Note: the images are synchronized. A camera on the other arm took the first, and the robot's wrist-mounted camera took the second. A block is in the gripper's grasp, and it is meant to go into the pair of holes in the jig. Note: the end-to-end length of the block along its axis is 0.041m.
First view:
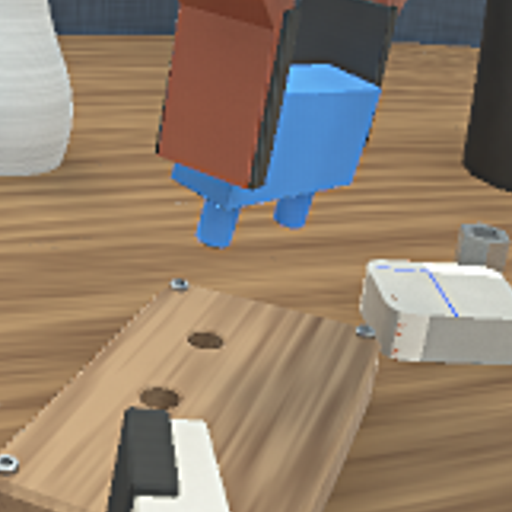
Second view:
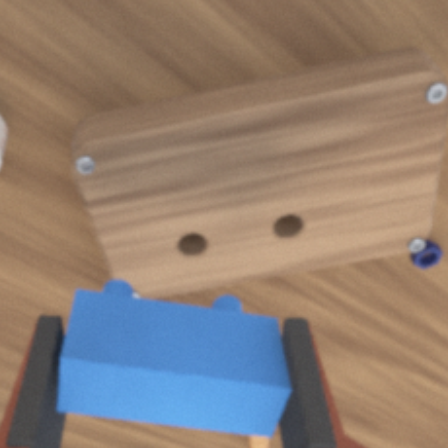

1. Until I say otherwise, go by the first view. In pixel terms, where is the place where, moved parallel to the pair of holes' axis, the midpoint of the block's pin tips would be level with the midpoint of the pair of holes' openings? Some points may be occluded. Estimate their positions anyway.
[239, 334]
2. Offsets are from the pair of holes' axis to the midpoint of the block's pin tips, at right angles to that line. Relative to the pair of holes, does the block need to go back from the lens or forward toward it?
Forward toward the lens, 20 mm.
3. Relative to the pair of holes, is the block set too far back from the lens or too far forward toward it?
Too far back from the lens, 20 mm.
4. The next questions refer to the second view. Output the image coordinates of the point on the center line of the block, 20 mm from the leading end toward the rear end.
[172, 343]
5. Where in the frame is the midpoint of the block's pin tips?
[172, 298]
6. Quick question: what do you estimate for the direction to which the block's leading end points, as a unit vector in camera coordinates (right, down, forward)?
[0.00, -0.61, 0.79]
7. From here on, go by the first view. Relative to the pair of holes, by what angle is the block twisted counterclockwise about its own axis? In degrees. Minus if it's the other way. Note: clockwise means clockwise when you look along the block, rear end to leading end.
-22
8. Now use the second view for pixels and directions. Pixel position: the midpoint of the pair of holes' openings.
[240, 236]
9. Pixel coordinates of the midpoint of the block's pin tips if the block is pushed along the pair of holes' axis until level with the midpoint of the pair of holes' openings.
[167, 233]
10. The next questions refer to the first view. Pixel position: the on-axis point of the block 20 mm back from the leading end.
[273, 158]
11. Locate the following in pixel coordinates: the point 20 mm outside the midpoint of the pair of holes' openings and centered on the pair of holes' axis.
[191, 293]
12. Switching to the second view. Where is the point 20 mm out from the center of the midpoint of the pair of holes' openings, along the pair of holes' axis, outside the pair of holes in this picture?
[248, 278]
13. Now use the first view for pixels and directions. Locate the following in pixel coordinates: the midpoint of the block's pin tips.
[252, 231]
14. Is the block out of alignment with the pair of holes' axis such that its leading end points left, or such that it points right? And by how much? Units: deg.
Left, 10°
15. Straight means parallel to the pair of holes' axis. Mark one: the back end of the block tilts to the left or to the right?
right
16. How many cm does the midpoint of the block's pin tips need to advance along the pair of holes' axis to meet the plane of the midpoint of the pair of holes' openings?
3.0 cm
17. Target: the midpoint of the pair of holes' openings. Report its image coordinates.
[184, 365]
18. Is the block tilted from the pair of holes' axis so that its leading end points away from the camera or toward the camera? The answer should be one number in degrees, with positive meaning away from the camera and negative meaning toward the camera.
1
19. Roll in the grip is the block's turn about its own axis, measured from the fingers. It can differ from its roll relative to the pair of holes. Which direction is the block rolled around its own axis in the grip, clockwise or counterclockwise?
Clockwise
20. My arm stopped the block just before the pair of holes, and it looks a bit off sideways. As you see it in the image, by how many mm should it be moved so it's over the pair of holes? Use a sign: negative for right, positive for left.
+13 mm
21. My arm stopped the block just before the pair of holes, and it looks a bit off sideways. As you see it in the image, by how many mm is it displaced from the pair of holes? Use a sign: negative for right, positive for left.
-13 mm
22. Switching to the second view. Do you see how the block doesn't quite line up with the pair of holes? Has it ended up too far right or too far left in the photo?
It's ended up too far left.
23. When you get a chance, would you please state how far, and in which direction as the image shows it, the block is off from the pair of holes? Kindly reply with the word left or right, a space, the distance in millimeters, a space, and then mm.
left 23 mm
